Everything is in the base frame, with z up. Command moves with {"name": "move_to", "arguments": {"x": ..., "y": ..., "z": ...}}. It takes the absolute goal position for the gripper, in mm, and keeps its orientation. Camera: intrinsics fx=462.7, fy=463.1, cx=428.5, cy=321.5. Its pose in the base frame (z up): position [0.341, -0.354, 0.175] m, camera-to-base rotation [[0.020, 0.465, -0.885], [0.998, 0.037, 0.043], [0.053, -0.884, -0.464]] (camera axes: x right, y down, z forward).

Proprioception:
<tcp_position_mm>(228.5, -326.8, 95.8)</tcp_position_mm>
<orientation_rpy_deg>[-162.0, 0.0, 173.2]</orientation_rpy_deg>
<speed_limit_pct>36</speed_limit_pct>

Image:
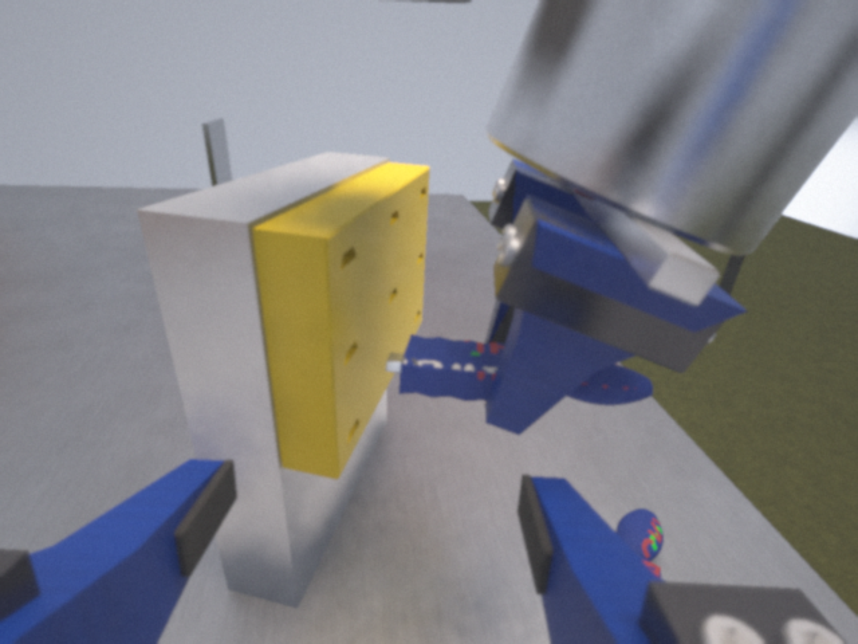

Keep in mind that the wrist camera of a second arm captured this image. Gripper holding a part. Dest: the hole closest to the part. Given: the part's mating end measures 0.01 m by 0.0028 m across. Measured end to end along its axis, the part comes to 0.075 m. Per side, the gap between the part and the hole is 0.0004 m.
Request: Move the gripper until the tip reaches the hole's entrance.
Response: {"name": "move_to", "arguments": {"x": 232.8, "y": -337.1, "z": 100.9}}

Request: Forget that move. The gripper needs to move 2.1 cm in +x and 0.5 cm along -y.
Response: {"name": "move_to", "arguments": {"x": 249.5, "y": -331.8, "z": 95.8}}

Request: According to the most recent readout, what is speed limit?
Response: 36%
